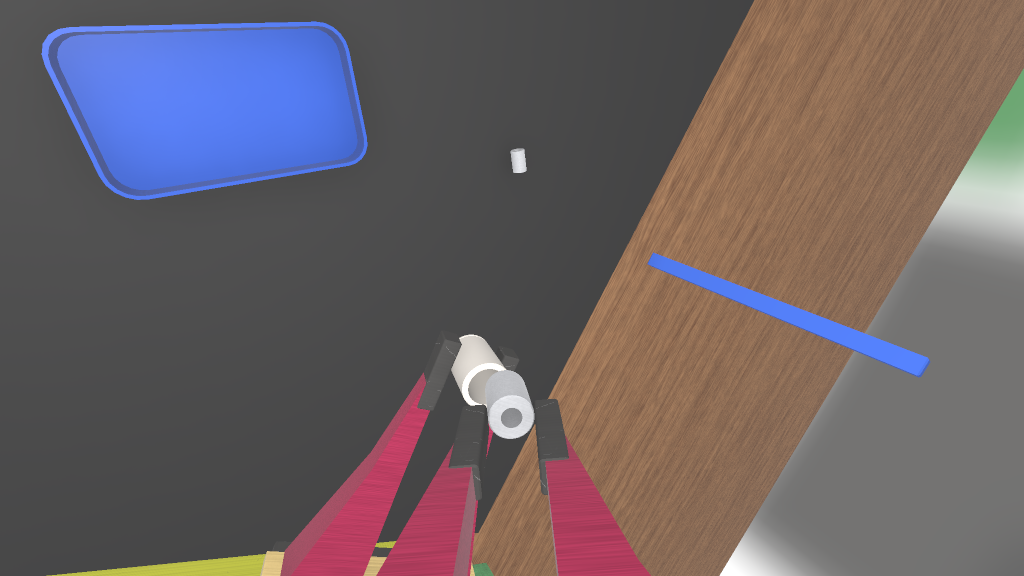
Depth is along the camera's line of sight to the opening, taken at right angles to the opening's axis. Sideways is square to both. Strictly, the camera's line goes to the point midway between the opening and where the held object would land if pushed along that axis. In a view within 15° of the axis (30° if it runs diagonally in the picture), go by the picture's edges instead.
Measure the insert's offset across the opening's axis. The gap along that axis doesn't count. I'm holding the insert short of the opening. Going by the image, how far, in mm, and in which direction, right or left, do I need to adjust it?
5 mm, left
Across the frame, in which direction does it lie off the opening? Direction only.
right
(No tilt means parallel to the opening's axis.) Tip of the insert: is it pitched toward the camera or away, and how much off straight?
Away, 12°
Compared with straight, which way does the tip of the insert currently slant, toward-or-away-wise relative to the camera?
Away from the camera
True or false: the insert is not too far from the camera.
True
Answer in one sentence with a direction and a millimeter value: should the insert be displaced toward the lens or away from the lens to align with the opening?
It should be displaced 2 mm away from the lens.
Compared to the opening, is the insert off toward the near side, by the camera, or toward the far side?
Toward the near side, 2 mm.
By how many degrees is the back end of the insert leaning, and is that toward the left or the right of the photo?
9°, toward the left.
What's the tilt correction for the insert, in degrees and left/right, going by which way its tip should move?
9° left
